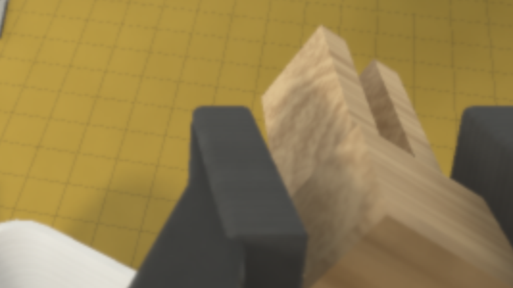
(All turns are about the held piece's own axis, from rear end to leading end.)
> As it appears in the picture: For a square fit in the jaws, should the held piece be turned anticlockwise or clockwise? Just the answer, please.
Anticlockwise
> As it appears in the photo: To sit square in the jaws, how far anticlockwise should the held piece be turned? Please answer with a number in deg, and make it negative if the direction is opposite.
31
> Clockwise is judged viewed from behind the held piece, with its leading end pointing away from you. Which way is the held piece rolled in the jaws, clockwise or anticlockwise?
Clockwise
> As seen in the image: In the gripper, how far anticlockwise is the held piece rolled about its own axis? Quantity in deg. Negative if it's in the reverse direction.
-31
